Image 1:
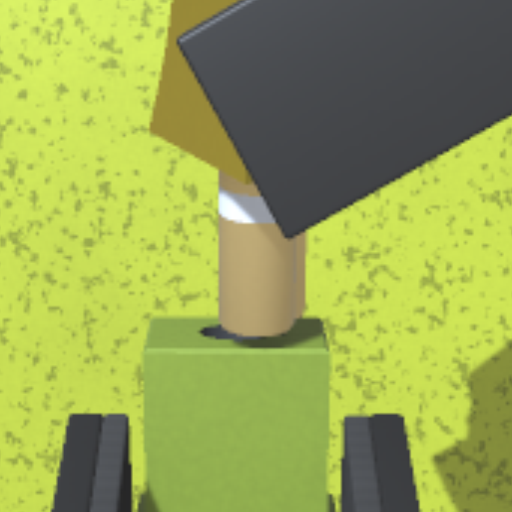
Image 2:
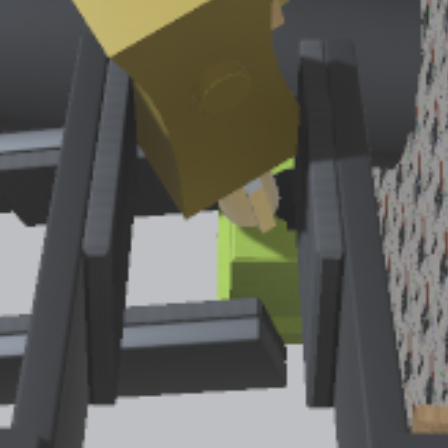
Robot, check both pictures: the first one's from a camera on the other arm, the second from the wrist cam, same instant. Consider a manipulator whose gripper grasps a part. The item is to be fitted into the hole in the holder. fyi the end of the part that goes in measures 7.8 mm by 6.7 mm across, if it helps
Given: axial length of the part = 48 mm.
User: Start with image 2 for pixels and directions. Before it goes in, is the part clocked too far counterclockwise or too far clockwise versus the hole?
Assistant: counterclockwise

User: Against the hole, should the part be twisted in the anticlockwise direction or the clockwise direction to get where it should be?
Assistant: clockwise

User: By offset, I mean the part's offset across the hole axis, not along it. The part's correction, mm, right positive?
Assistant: 4.9 mm

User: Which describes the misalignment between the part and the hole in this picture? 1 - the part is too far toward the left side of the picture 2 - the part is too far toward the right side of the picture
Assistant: 1

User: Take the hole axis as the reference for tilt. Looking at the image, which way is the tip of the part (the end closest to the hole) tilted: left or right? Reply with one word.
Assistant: right

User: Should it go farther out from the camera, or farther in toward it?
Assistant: Farther out from the camera, 2.2 mm.
